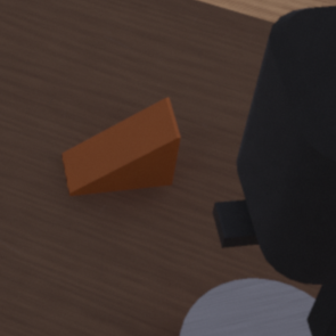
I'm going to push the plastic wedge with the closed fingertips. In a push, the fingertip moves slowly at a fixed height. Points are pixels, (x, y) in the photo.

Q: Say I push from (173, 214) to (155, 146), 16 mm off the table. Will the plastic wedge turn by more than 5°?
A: Yes.
